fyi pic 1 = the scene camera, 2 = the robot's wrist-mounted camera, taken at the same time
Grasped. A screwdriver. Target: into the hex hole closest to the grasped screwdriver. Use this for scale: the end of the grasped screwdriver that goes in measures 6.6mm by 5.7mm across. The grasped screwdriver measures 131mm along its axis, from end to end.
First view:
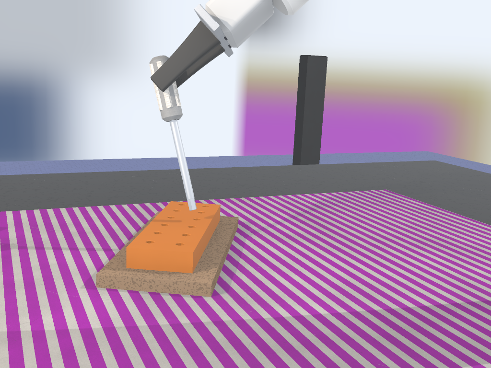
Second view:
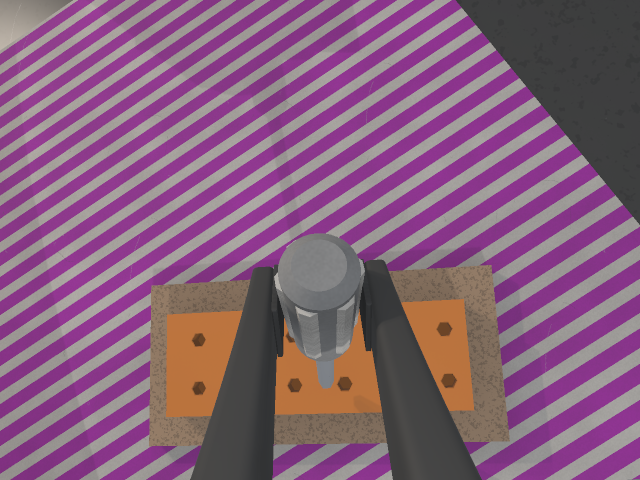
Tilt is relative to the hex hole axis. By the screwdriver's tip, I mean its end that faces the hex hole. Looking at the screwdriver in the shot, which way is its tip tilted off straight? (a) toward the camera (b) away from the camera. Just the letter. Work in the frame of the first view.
a
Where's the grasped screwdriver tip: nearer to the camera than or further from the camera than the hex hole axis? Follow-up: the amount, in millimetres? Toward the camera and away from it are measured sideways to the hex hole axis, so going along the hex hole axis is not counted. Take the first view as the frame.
nearer, 6.5 mm
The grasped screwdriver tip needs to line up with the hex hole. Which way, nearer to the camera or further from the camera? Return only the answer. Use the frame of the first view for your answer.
further
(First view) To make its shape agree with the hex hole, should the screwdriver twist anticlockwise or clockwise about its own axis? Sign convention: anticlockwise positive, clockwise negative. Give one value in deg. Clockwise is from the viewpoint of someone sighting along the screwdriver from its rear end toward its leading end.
-2.2
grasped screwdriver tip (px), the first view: (193, 210)
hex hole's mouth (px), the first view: (196, 219)
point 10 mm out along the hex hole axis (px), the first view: (197, 207)
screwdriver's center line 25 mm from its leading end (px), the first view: (186, 181)
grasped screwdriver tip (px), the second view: (326, 381)
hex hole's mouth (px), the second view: (344, 383)
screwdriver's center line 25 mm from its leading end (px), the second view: (325, 370)
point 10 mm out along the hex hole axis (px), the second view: (342, 386)
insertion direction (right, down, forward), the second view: [0.15, 0.17, 0.97]
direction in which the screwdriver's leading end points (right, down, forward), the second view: [0.02, 0.44, 0.90]
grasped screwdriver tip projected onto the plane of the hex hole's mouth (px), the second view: (329, 379)
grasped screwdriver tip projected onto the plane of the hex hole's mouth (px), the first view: (192, 221)
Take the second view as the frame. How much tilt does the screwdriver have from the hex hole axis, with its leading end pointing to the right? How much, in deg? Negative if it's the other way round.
-7.0
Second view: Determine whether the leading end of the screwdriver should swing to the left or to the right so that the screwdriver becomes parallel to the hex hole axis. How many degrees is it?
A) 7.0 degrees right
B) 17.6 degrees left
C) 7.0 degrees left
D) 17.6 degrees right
A
